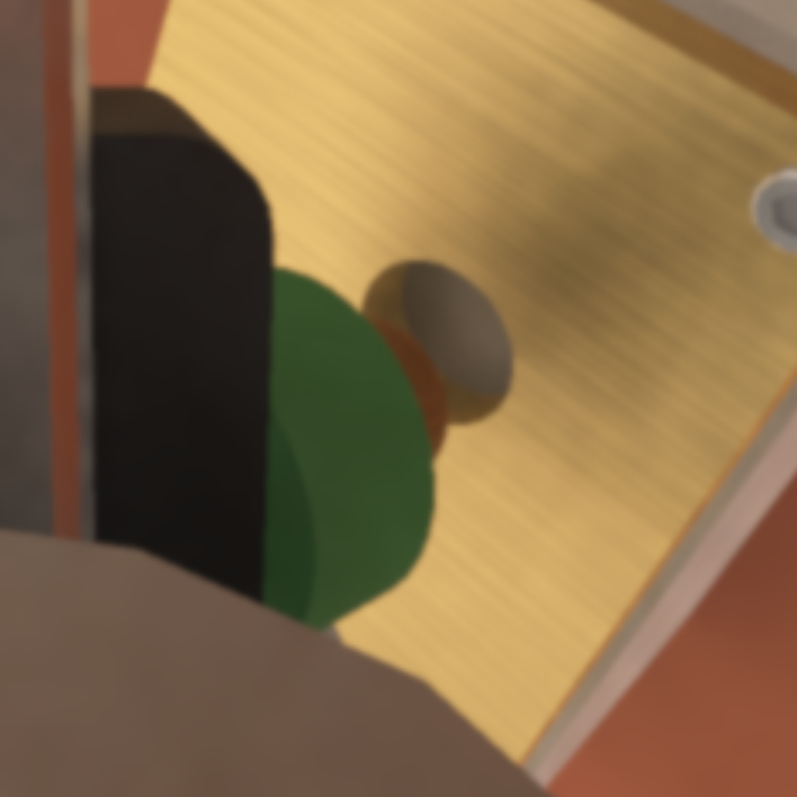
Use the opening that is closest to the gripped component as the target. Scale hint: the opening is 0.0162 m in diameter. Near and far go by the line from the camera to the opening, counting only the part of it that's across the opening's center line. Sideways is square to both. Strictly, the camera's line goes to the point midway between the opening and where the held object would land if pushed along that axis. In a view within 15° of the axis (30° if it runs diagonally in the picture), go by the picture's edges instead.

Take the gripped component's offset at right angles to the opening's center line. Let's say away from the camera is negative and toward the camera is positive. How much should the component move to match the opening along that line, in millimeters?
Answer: -1.4 mm

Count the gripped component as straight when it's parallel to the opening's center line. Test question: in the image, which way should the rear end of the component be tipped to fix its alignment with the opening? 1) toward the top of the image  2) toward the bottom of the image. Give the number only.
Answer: 2

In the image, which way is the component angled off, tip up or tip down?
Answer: Tip down

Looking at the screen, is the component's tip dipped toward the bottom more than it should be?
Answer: Yes

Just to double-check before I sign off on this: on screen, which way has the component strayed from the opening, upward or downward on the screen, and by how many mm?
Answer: Downward, 1.3 mm
